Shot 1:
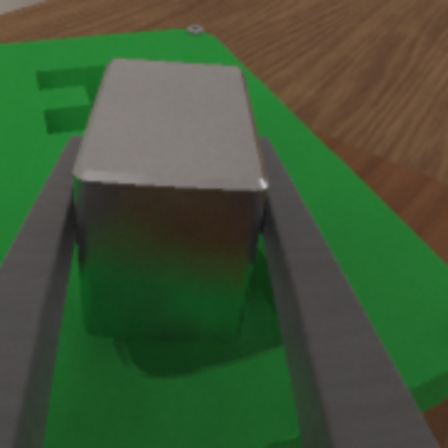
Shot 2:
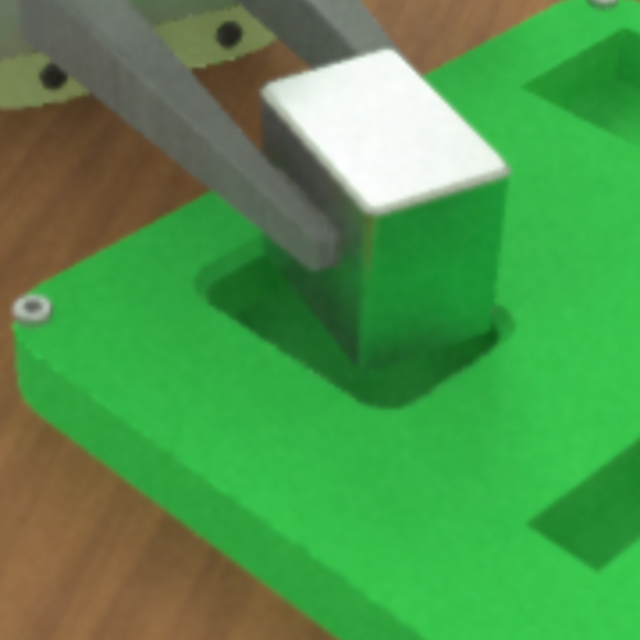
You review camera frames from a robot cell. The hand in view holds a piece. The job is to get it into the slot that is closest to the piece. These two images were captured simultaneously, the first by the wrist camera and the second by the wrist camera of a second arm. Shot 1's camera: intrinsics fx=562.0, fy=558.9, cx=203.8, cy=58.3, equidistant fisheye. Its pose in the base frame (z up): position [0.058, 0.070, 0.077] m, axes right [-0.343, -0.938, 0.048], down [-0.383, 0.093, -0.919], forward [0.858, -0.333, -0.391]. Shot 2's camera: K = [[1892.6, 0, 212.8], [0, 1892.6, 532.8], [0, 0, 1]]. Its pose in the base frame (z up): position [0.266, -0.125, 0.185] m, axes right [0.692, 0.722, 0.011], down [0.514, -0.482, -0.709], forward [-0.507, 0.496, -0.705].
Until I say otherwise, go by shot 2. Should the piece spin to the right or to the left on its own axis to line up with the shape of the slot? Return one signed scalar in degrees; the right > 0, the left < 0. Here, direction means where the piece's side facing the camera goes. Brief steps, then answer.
Across its bottom, its midline runs from (311, 308) to (432, 269)
Matched to the slot, that would run from (325, 319) to (419, 258)
So it's rolled about 19° to the left
Final answer: 19
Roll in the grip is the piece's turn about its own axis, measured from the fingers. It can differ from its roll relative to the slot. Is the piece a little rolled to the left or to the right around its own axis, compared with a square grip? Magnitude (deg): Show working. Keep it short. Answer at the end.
Across its bottom, its midline runs from (311, 308) to (432, 269)
Square in the fingers, that would run from (312, 309) to (431, 268)
So it's rolled about 2° to the left
Final answer: 2 degrees left
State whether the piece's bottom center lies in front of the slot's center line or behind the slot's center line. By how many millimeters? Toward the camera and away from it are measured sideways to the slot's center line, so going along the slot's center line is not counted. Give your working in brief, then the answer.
Shot 2: bottom at (372, 288), slot at (352, 303)
Shot 1: bottom at (164, 264), slot at (189, 263)
Let g be the gap along the axis, d the offset away from shot 2's camera, and s the offset to the right in shot 2
s ≈ 2.8 mm
In shot 2 it looks 2.4 mm out along the axis: 0.79 g + 0.61 d = 2.4
In shot 1 it looks -0.4 mm out along the axis: 0.72 g - 0.61 d + 0.34 s = -0.4
Solving: g = 0.7 mm, d = 3.0 mm
Final answer: 3.0 mm behind
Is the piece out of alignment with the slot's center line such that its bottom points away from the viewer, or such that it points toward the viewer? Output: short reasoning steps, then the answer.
Bottom at (372, 288)
20 mm back along its center line: (379, 177)
If it were straight, that would be at (382, 175)
The difference has a component of 2.2 px toward the viewer
At about 4.02 px/mm, that's 2.2 / 4.02 = 0.5 mm
Its tail end leans asin(0.5 / 20) = 1° that way, so its bottom points away from the viewer
Final answer: Away
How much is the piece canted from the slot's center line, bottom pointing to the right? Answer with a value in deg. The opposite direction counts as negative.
1
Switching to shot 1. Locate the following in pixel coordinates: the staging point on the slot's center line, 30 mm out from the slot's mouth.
(196, 103)
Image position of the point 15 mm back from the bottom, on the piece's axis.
(168, 191)
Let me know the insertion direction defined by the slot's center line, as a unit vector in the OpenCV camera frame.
[-0.05, 0.92, 0.39]
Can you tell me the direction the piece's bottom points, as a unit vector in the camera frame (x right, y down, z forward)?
[-0.08, 0.92, 0.38]
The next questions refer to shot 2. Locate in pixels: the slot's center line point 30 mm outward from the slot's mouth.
(366, 129)
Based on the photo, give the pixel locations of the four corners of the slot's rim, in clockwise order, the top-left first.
(194, 282), (321, 210), (514, 324), (387, 408)
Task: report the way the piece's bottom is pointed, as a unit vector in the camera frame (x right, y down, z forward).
[0.02, 0.69, 0.72]
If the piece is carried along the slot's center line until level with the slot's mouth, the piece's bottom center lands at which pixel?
(372, 292)
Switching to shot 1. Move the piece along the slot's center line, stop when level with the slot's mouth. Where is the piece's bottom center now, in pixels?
(164, 267)
